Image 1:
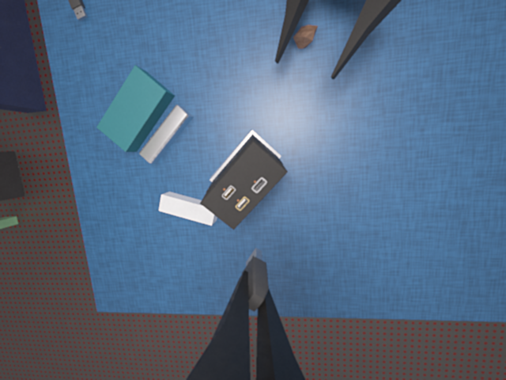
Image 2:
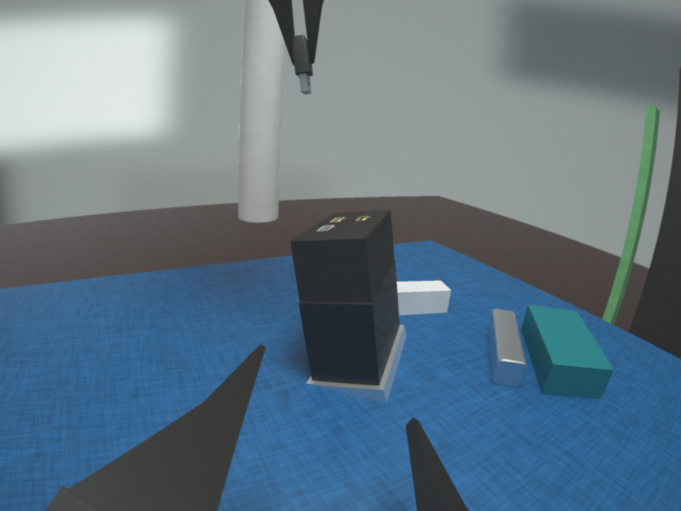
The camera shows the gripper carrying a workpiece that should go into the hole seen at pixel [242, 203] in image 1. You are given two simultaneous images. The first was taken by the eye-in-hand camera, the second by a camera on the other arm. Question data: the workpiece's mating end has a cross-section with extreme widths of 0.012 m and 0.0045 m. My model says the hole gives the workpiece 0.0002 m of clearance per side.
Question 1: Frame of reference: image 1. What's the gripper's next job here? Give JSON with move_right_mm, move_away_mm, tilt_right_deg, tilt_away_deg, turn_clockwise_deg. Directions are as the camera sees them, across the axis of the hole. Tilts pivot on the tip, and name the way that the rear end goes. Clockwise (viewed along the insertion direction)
{"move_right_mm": -10.0, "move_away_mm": -3.3, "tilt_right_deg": 1, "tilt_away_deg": 0, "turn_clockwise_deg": 10}
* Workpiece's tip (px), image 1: [253, 256]
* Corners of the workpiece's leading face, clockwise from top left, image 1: [255, 247], [262, 250], [252, 265], [245, 261]
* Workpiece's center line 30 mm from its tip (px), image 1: [254, 290]
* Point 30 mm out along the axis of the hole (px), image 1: [241, 216]
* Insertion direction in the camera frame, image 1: [-0.01, -0.29, 0.96]
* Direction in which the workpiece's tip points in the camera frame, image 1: [0.00, -0.29, 0.96]
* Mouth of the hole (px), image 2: [337, 219]
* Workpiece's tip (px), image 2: [306, 92]
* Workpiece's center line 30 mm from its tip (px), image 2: [301, 49]
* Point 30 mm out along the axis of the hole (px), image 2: [332, 174]
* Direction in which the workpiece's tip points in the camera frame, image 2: [0.10, 0.96, 0.26]
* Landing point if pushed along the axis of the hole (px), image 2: [321, 221]
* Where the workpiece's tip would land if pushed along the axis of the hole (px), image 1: [252, 207]
